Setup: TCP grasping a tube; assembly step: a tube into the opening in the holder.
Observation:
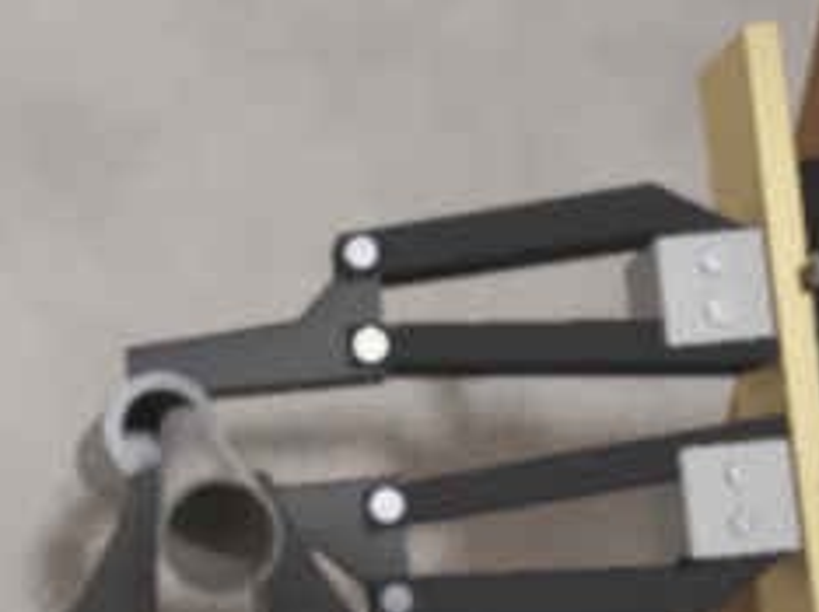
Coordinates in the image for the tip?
(185, 432)

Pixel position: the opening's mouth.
(161, 428)

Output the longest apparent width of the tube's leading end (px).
51

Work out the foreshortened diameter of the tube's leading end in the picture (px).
50

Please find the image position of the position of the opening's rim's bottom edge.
(161, 470)

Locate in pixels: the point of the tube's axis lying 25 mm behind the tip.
(188, 442)

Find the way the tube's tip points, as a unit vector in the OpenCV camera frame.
[0.00, -0.07, 1.00]

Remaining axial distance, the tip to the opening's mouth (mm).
Can't tell exactly when looking along the axis: roughly 0 to 15 mm. A look from the side would settle it.

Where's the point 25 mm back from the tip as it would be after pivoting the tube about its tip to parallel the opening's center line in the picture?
(218, 411)

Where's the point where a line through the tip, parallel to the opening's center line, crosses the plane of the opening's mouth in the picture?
(181, 434)

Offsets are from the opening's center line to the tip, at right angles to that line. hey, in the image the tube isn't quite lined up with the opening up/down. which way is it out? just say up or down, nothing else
down

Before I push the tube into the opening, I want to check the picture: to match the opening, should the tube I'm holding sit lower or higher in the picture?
higher

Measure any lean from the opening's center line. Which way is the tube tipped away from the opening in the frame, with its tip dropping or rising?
rising

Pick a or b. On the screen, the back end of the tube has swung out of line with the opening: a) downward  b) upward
a

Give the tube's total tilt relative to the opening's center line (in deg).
12
